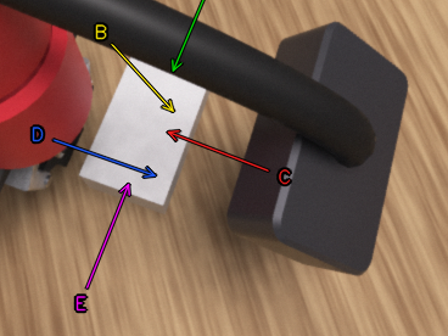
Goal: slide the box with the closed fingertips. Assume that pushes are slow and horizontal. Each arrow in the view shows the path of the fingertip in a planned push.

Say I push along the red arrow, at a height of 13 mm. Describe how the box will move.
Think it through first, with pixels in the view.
The push goes from (268, 170) to (168, 132).
In the view, it goes mostly left.
The center of mass is at (151, 127).
The push's line passes through the center of mass.
Pushing left, through the center of mass, slides it with almost no turn.
Answer: It slides along with almost no turn.
